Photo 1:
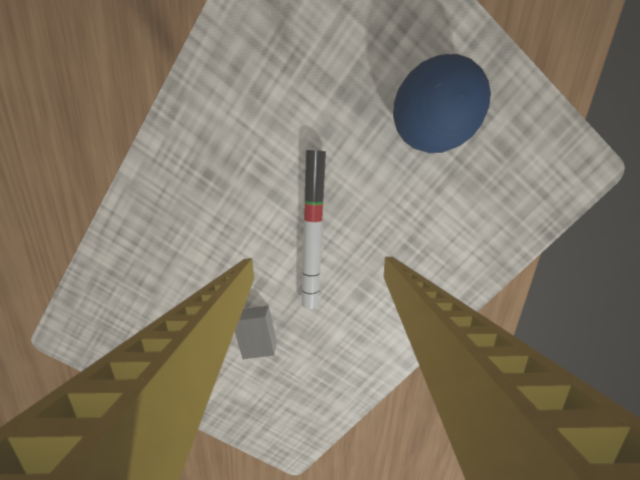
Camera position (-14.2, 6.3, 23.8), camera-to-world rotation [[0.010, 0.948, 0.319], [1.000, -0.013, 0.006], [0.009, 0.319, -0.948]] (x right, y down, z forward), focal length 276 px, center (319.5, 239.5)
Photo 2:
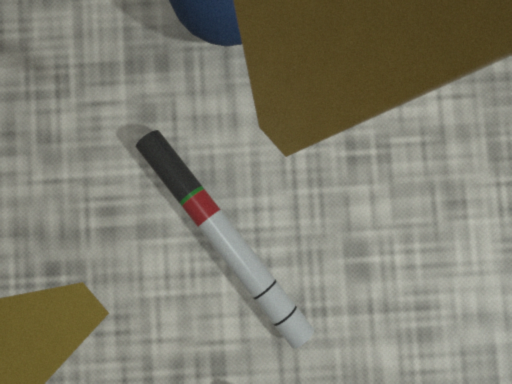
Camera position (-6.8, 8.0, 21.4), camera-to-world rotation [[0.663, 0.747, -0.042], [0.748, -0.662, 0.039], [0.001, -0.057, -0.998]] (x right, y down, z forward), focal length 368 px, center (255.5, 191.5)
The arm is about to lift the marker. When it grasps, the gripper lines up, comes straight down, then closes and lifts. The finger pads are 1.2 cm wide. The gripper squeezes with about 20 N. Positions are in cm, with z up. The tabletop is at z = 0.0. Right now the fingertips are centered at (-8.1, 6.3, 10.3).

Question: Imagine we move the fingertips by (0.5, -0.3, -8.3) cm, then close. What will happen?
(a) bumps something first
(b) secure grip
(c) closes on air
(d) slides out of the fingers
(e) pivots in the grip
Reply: c

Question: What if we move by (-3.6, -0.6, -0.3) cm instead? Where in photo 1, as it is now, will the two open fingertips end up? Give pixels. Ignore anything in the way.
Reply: (237, 200) and (376, 198)

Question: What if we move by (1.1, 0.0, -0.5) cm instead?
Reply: (257, 283) and (380, 281)
